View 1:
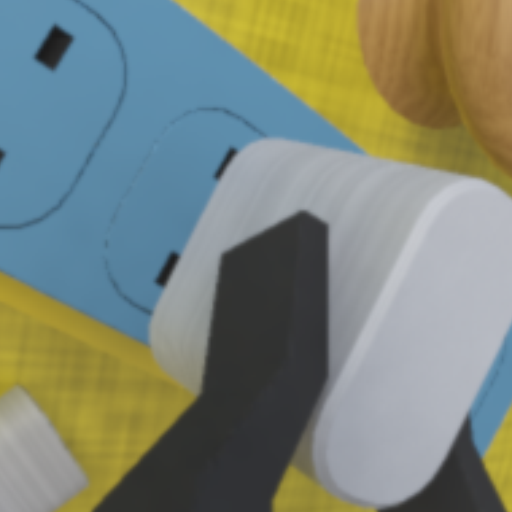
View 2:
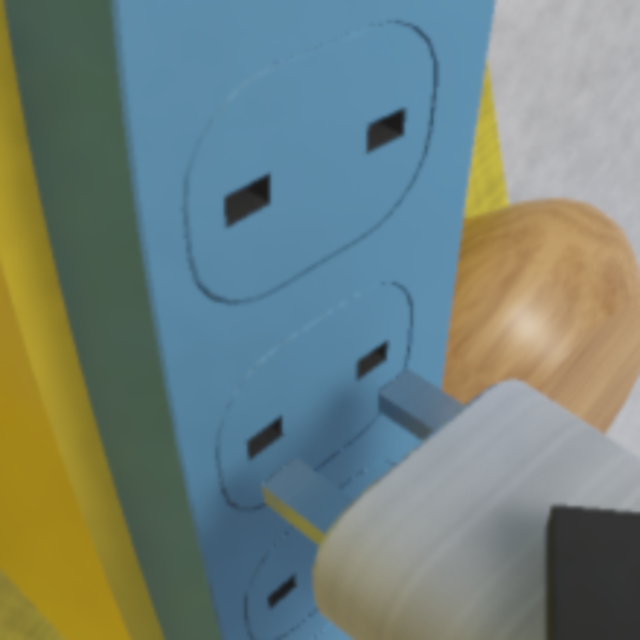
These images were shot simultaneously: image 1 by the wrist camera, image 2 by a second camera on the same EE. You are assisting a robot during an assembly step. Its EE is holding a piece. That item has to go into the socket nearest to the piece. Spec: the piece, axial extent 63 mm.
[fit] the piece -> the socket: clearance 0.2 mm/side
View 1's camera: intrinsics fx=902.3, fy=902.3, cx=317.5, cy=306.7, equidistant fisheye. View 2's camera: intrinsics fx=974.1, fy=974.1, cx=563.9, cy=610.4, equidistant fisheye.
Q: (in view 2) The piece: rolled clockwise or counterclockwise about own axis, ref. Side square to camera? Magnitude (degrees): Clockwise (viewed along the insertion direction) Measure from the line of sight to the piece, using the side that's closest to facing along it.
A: clockwise, 30°
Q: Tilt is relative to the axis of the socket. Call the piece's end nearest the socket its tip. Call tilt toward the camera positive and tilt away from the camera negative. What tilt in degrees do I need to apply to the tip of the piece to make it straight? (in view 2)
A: +2°
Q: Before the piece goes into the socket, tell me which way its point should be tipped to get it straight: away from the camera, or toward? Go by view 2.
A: Toward
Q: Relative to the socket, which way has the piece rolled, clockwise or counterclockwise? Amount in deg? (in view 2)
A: counterclockwise, 3°
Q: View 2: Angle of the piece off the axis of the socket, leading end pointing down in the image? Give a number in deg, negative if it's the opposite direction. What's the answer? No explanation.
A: +1
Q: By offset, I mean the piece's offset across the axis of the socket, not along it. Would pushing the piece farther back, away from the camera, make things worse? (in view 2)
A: No
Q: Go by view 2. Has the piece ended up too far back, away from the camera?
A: No
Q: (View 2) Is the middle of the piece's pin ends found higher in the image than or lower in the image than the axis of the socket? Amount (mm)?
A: lower, 3 mm
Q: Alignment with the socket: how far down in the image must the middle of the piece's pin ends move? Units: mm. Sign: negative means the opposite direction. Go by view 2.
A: -3
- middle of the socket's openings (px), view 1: x=201, y=219
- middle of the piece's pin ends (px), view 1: x=196, y=244
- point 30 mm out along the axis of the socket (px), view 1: x=293, y=255
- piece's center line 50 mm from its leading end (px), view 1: x=371, y=321
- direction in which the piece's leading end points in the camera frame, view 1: [-0.56, -0.25, 0.79]
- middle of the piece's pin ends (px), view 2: x=336, y=431
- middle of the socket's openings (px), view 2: x=320, y=397
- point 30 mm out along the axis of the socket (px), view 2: x=474, y=511
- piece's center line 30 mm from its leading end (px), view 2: x=503, y=550
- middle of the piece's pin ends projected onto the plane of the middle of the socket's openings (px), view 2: x=294, y=400
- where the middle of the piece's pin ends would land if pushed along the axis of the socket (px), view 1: x=174, y=235
